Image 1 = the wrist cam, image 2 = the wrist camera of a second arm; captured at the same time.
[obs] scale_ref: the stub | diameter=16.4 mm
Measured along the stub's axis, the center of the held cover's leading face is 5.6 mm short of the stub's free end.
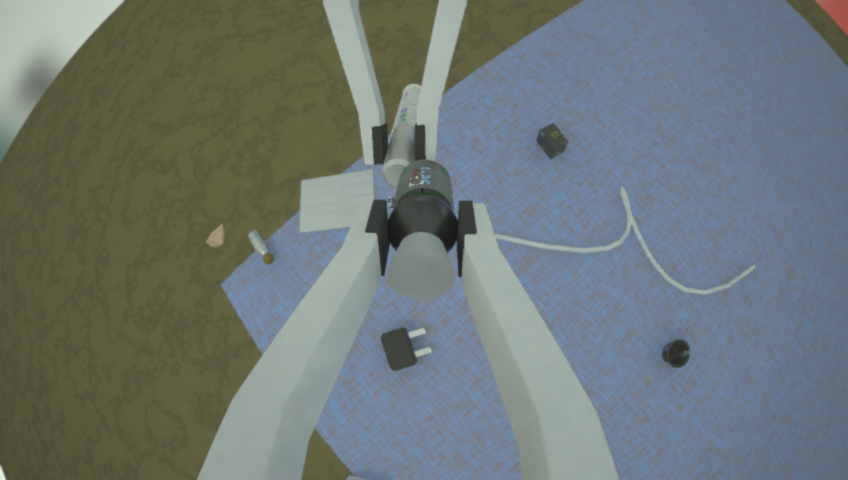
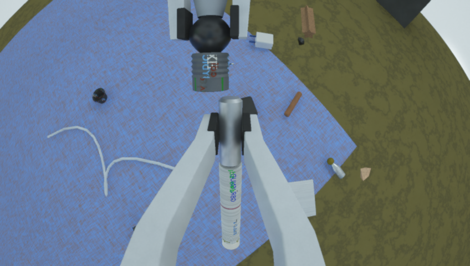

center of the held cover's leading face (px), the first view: (424, 182)
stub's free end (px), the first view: (397, 175)
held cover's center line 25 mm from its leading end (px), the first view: (423, 212)
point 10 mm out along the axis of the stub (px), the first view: (395, 185)
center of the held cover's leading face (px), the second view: (210, 89)
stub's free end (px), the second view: (230, 97)
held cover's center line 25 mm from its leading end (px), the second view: (210, 52)
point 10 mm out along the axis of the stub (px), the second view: (230, 83)
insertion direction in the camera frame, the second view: [-0.01, 0.93, 0.37]
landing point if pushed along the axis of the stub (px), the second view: (210, 97)
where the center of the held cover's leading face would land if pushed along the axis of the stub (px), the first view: (425, 176)
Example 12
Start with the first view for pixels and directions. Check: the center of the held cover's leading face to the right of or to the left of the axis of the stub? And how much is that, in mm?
13 mm right
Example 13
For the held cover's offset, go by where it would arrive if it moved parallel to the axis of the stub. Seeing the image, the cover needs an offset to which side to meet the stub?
The left
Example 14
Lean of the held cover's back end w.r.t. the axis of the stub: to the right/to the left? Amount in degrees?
0°
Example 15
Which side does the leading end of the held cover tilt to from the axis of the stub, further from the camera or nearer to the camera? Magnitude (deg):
1° nearer
